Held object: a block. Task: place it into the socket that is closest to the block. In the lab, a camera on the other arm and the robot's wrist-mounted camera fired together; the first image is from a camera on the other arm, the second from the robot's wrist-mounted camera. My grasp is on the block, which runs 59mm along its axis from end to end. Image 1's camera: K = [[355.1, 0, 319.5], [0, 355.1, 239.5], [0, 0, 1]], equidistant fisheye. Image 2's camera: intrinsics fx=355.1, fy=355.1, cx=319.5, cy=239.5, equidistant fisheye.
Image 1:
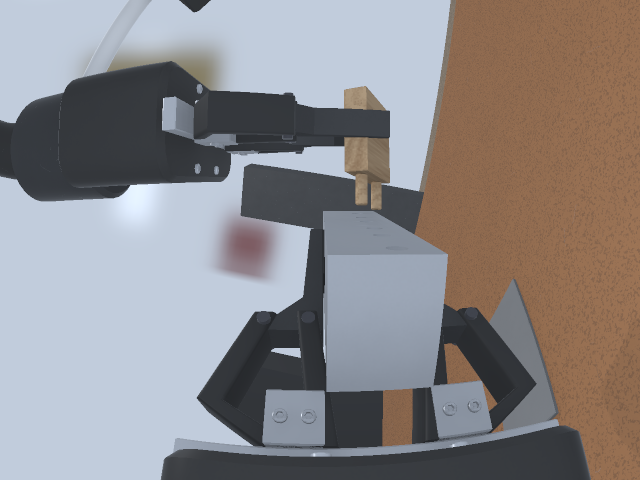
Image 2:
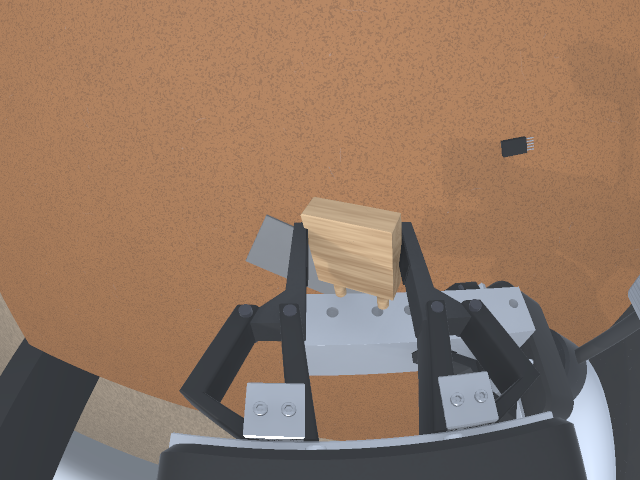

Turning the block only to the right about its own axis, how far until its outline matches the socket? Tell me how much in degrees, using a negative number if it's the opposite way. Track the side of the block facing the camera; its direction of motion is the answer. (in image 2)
27
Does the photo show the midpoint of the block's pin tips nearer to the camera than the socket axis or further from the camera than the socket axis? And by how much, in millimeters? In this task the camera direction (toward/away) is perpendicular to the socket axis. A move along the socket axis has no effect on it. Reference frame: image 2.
Further, 5.4 mm
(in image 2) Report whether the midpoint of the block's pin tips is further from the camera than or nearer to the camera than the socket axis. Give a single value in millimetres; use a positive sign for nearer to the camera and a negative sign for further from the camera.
-5.4
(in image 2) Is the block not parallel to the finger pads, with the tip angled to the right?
Yes
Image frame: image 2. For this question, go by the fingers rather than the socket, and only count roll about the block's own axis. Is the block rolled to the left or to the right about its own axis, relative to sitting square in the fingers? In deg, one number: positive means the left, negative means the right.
27
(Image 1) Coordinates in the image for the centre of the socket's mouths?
(359,215)
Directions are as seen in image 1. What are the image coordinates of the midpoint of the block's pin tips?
(369,207)
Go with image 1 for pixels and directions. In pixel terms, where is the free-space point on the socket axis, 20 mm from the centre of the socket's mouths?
(359,177)
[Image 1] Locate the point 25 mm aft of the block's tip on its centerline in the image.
(369,160)
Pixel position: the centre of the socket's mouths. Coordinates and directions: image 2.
(355,311)
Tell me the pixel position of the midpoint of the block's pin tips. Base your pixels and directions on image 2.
(361,299)
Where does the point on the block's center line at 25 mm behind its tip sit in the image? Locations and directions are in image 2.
(357,268)
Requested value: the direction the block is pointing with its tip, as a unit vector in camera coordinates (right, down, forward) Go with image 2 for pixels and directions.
[0.17, 0.69, 0.70]
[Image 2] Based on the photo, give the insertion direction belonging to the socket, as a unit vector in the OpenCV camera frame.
[-0.01, 0.70, 0.72]
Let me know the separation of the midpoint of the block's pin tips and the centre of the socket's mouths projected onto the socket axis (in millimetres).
4.4 mm
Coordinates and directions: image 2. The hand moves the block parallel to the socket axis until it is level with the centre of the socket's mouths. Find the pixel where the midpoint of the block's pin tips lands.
(361,304)
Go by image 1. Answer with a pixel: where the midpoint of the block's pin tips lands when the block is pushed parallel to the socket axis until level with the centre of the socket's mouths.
(369,215)
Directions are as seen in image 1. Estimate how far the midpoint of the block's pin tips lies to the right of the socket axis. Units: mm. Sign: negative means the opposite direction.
5.2
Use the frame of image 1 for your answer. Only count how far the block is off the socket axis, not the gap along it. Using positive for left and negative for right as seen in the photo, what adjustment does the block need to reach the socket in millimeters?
+5.2 mm
